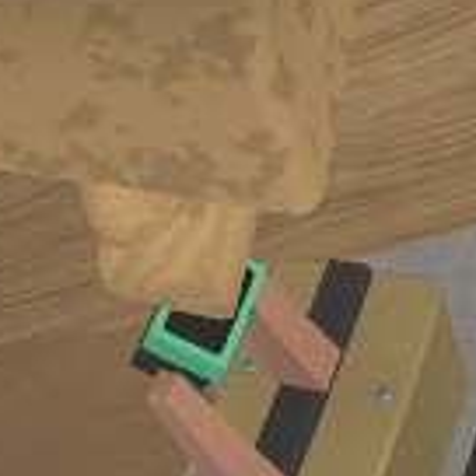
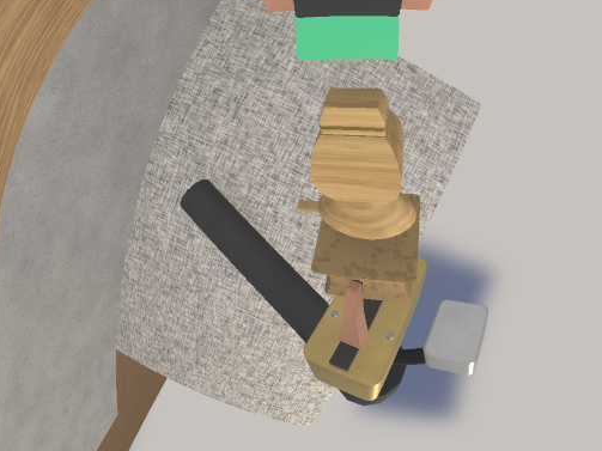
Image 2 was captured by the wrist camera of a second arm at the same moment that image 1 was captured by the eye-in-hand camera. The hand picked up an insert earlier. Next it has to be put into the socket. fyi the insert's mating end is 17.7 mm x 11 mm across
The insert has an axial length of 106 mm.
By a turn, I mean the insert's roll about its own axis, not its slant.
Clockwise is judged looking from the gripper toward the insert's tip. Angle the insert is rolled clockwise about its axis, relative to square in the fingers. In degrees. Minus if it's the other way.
16

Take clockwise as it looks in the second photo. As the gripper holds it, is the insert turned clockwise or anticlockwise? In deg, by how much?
16° anticlockwise

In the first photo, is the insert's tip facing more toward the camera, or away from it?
away

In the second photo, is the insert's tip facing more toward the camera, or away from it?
toward

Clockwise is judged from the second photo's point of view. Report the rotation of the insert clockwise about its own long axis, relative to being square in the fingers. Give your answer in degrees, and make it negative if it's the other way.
-16
